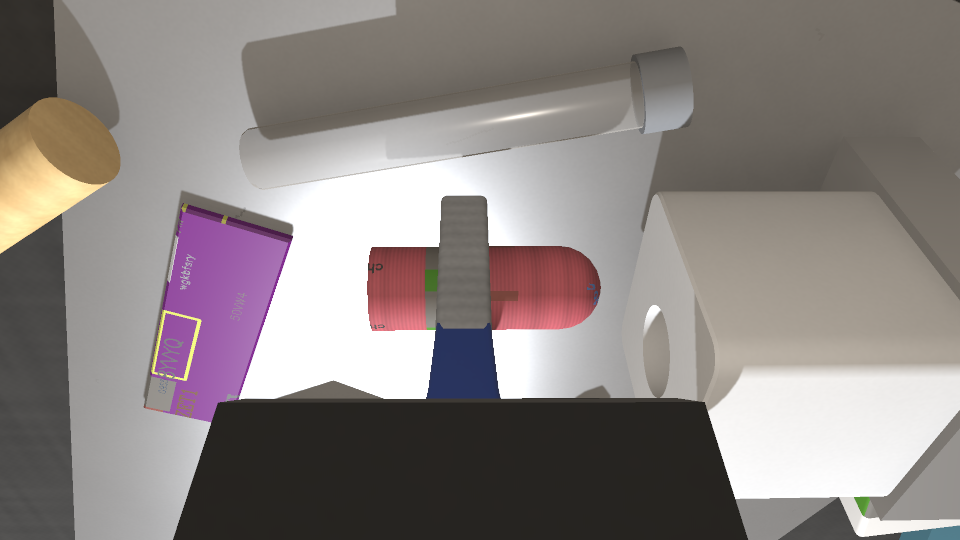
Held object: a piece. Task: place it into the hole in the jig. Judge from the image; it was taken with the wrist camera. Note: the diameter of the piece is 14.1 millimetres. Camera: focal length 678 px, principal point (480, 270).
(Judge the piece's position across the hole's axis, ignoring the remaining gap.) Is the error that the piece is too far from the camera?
No

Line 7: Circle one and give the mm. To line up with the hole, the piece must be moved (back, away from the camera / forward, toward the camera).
Back, away from the camera, 8.5 mm

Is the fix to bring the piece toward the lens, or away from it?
Away from the lens, 8.5 mm.

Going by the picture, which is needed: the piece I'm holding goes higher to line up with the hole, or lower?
lower

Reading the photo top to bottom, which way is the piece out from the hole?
Toward the top

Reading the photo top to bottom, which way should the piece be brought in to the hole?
Toward the bottom
